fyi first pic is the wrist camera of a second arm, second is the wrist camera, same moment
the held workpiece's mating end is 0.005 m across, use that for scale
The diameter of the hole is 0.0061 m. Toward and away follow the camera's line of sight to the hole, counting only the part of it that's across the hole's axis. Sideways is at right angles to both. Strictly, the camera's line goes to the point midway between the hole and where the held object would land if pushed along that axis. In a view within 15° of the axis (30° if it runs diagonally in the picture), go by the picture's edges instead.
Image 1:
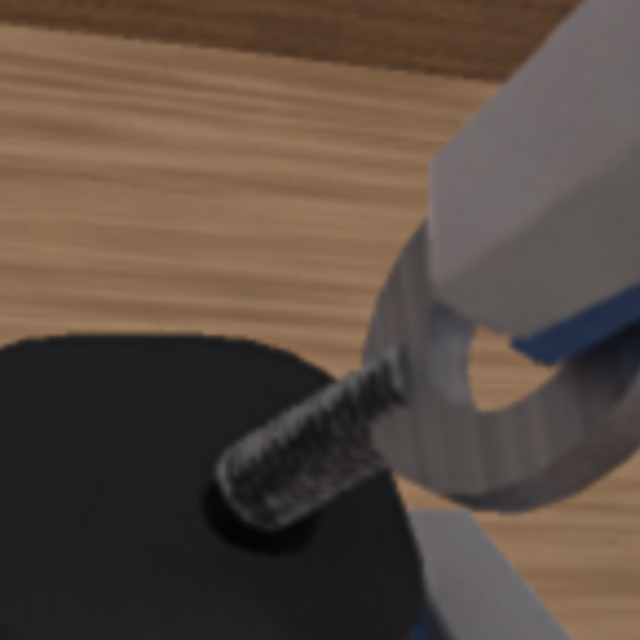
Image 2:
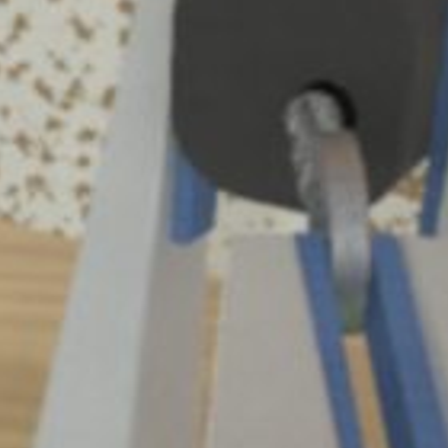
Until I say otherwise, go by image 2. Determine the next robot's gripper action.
Tilt the held workpiece's rear end 30° left and 14° up in the image, pivoting on its tip. Move the held workpiece 0.07 cm right. Then guide it straight in.
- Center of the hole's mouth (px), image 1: (261, 510)
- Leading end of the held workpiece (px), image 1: (251, 489)
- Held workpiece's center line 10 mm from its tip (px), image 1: (398, 402)
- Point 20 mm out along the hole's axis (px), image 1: (346, 196)
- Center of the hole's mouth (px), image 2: (325, 112)
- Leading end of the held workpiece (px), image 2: (312, 113)
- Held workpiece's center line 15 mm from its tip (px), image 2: (332, 213)
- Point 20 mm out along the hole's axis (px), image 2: (230, 182)
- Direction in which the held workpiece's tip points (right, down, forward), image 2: [0.02, -0.65, 0.76]
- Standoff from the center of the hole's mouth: 0.14 cm
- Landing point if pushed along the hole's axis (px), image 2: (318, 109)
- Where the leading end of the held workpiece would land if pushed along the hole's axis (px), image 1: (246, 508)
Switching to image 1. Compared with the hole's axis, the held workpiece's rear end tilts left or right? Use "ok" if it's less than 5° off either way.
Right
